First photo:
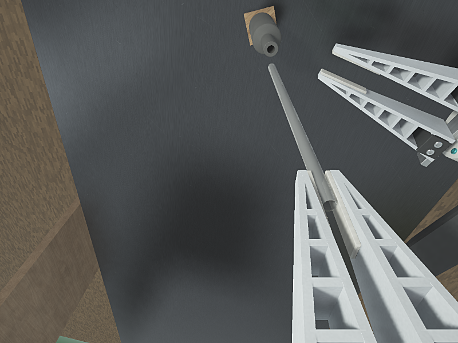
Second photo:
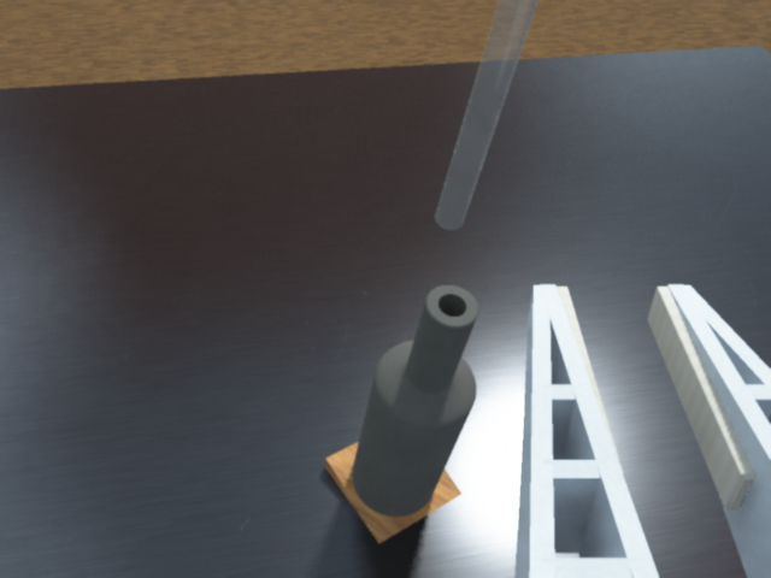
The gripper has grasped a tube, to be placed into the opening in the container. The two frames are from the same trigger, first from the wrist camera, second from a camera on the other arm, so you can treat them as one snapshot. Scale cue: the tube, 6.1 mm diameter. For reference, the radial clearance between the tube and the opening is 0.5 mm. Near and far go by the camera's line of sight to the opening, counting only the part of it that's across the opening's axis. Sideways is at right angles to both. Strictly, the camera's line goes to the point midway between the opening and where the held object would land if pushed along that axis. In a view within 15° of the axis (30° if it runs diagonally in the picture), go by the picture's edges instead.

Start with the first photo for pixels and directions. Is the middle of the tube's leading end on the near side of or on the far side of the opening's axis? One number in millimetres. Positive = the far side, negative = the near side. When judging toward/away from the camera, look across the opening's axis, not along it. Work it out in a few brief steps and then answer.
The first photo: tip at (271, 67), opening at (271, 49)
The second photo: tip at (449, 219), opening at (452, 305)
Let g be the gap along the axis, d the offset away from the first photo's camera, and s the offset to the right in the first photo
s ≈ -4.9 mm
In the first photo it looks 13.0 mm out along the axis: 0.28 g + 0.96 d + 0.03 s = 13.0
In the second photo it looks 17.3 mm out along the axis: 0.64 g - 0.68 d - 0.36 s = 17.3
Solving: g = 29.6 mm, d = 5.0 mm
Answer: 5.0

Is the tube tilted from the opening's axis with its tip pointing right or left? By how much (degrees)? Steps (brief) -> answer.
Tip at (271, 67)
50 mm back along its center line: (280, 89)
If it were straight, that would be at (279, 89)
The difference has a component of 1.3 px right
At about 1.47 px/mm, that's 1.3 / 1.47 = 0.9 mm
Its back end leans asin(0.9 / 50) = 1° that way, so its tip points left
Answer: left, 1 degree

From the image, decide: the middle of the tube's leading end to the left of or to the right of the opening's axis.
left
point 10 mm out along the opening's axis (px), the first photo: (272, 52)
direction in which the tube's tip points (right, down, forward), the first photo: [-0.01, -0.60, 0.80]
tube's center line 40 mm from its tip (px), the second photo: (498, 63)
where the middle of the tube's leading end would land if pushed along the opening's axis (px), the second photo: (424, 302)
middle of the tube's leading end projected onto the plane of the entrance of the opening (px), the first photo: (268, 56)

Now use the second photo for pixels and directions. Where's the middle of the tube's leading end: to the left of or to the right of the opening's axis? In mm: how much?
left, 6.7 mm

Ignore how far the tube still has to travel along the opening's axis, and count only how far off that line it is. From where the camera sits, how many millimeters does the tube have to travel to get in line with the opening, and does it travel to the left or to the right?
6.7 mm, to the right
